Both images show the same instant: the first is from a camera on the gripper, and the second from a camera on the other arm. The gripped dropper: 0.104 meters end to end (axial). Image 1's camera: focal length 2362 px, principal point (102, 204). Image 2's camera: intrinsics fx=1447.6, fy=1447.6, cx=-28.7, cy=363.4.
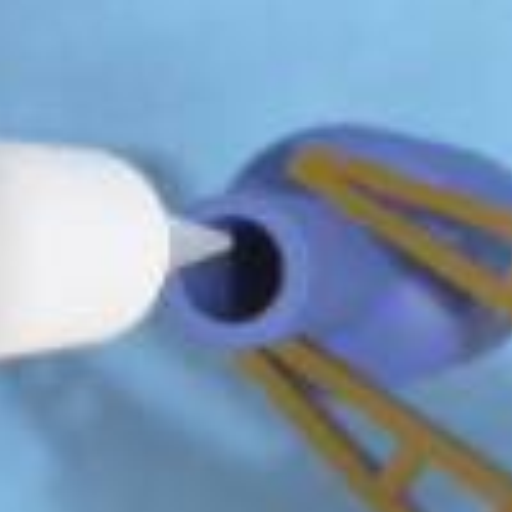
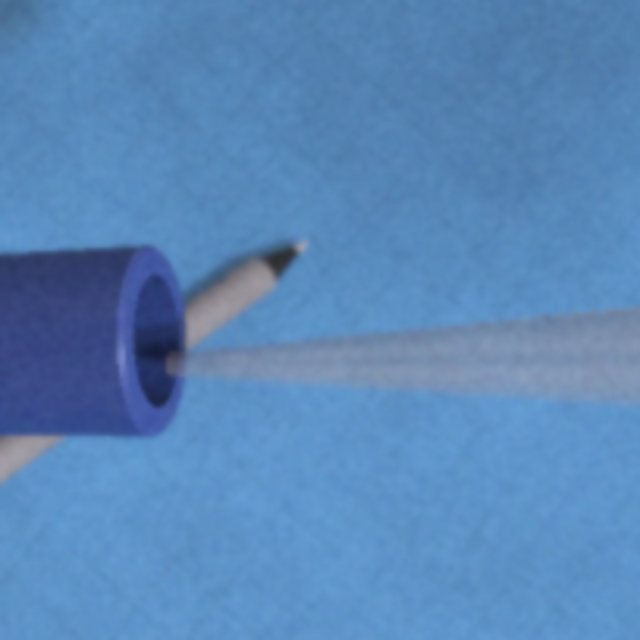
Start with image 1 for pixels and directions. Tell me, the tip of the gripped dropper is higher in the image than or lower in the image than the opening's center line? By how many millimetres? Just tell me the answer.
2.6 mm higher
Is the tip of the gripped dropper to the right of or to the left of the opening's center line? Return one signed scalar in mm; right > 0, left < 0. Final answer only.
-0.8
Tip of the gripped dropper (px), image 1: (223, 241)
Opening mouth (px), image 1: (231, 269)
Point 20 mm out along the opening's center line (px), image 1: (173, 274)
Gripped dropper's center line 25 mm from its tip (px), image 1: (147, 243)
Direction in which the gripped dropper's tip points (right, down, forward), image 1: [0.29, 0.01, 0.96]
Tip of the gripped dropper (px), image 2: (169, 364)
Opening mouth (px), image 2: (157, 341)
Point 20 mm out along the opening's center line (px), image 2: (442, 334)
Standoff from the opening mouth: 0.2 mm
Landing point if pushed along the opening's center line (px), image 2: (167, 364)
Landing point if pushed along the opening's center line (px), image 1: (223, 241)
